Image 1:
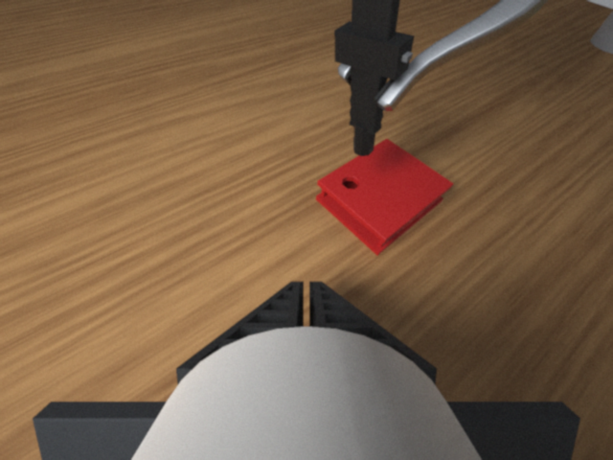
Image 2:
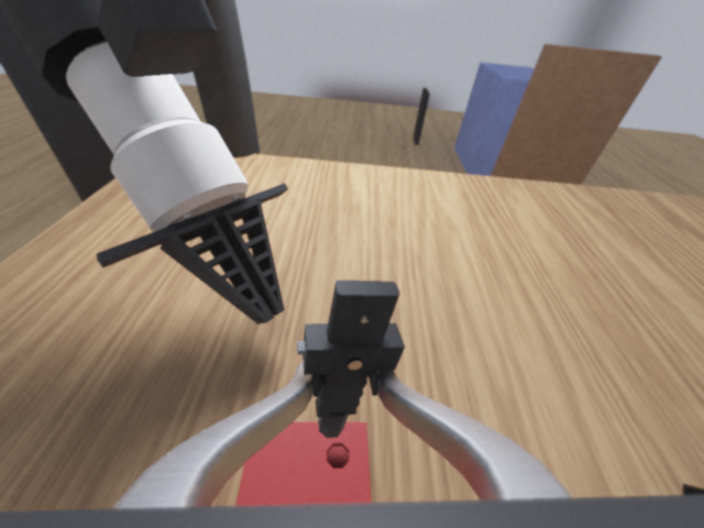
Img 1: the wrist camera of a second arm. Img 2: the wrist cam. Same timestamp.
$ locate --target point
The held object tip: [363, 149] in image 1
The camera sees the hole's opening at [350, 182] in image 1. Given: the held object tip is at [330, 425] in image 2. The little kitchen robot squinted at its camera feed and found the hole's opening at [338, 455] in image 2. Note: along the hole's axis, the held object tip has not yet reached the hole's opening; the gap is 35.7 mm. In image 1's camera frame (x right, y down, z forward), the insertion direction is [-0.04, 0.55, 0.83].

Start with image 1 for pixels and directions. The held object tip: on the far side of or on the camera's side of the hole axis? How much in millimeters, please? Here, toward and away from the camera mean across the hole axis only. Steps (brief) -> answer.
Image 1: bottom at [363, 149], hole at [350, 182]
Image 2: bottom at [330, 425], hole at [338, 455]
Let g be the gap along the axis, d the offset away from image 1's camera, and s the offset to the right in image 1
s ≈ 2.8 mm
In image 1 it looks 21.3 mm out along the axis: 0.7 g + 0.71 d - 0.01 s = 21.3
In image 2 it looks 11.7 mm out along the axis: 0.28 g - 0.7 d - 0.65 s = 11.7
Solving: g = 35.6 mm, d = -5.1 mm
Answer: 5.1 mm to the camera's side
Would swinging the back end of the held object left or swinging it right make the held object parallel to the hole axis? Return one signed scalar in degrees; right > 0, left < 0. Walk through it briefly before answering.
Bottom at [363, 149]
50 mm back along its center line: [369, 68]
If it were straight, that would be at [384, 68]
The difference has a component of 14.1 px left
At about 2.07 px/mm, that's 14.1 / 2.07 = 6.8 mm
Its back end leans asin(6.8 / 50) = 8° that way, so its bottom points right
Answer: 8
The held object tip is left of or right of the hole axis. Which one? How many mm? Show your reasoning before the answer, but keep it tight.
Bottom at [363, 149], hole at [350, 182]
Gap along the axis ≈ 35.7 mm
Pushed straight in, it lands at [353, 188]
Its miss has a component of 3.8 px right
Scale that way ≈ 1.35 px/mm
Offset = 3.8 / 1.35 = 2.8 mm
Answer: 2.8 mm right
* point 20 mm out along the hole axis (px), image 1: [355, 162]
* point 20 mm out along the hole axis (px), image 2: [339, 443]
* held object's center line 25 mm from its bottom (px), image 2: [338, 397]
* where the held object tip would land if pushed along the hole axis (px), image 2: [328, 450]
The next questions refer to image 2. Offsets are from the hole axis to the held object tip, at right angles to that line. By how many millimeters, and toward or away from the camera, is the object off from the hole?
2.0 mm away from the camera.
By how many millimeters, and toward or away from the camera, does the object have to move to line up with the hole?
2.0 mm toward the camera.
